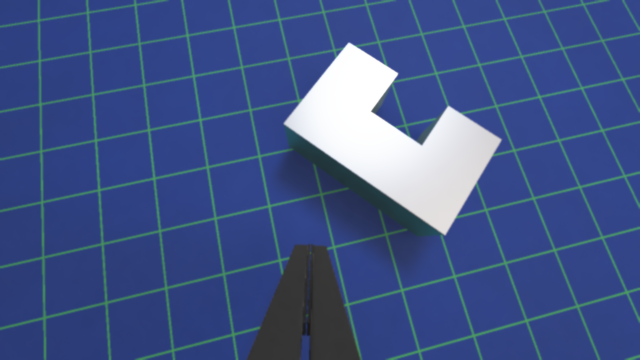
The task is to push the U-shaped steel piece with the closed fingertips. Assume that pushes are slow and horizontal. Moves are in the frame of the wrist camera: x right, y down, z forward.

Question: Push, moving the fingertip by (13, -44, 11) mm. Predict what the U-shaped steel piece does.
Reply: It slides, and turns clockwise by about 20° (seen from above).

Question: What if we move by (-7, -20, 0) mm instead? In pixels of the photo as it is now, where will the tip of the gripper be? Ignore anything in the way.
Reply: (293, 197)

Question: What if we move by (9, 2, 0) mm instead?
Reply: (334, 254)

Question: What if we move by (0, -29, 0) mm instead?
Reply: (310, 175)

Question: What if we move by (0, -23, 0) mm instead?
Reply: (310, 189)

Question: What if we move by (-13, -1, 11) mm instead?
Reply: (280, 239)
